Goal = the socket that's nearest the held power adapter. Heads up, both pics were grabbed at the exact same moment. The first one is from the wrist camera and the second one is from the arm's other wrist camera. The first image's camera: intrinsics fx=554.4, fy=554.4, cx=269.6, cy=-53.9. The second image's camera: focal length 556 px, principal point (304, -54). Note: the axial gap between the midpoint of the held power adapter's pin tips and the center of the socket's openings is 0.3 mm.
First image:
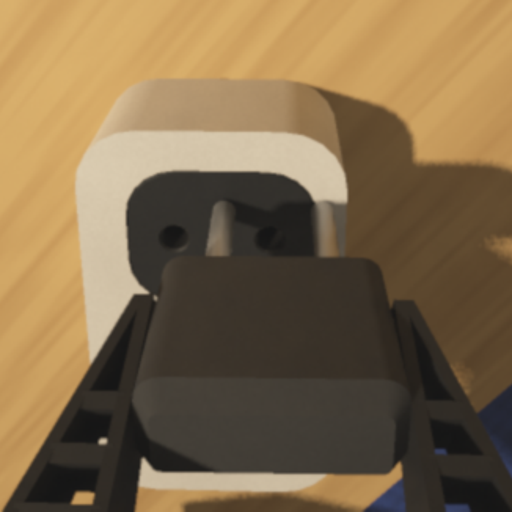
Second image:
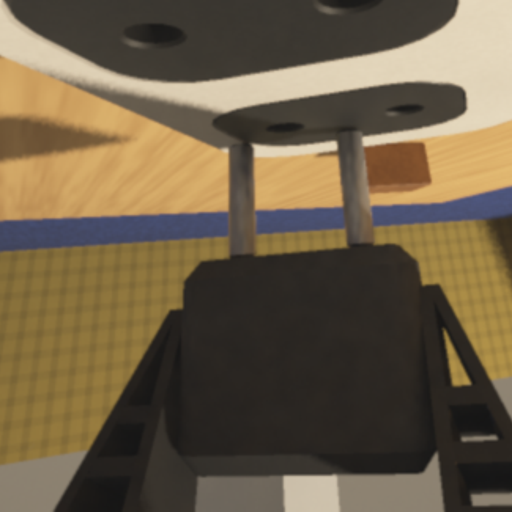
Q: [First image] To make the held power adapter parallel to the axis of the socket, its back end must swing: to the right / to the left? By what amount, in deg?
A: left, 1°
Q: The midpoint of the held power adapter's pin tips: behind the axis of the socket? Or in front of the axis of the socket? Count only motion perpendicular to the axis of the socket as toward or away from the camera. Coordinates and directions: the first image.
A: in front
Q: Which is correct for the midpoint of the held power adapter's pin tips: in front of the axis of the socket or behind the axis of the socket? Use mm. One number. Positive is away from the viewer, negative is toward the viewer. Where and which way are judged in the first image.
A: -8.0
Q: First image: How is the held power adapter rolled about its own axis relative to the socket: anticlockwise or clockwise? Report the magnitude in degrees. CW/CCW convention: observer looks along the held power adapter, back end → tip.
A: 0°
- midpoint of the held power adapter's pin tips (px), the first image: (273, 209)
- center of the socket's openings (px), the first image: (222, 239)
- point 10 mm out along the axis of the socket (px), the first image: (216, 279)
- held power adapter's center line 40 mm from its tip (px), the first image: (271, 430)
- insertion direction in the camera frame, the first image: [0.02, -0.22, 0.98]
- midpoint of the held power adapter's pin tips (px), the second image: (293, 138)
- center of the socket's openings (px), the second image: (343, 119)
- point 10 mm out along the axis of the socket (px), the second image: (351, 188)
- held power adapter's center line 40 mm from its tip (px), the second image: (311, 448)
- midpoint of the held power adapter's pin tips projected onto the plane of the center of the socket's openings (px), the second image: (293, 136)
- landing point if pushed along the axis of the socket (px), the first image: (273, 208)
